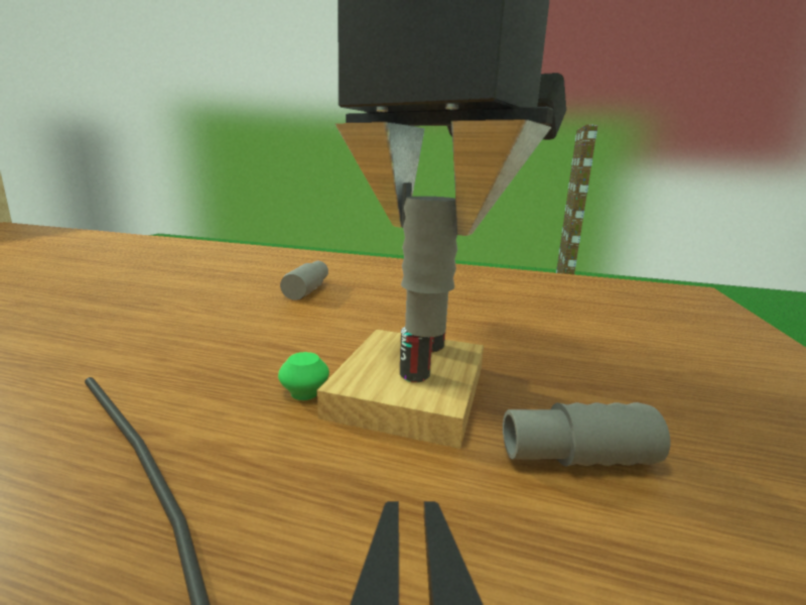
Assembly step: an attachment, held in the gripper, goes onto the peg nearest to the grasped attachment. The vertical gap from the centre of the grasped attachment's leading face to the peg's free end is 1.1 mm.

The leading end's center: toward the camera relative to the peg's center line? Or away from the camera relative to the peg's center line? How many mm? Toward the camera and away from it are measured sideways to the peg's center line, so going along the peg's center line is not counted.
Toward, 4 mm
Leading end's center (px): [425, 329]
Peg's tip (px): [417, 328]
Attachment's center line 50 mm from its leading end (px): [430, 234]
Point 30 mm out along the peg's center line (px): [419, 273]
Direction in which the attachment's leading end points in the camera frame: [-0.03, 0.96, 0.29]
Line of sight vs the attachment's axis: 68°
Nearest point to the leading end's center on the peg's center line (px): [417, 326]
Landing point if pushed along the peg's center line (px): [425, 331]
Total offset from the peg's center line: 6 mm
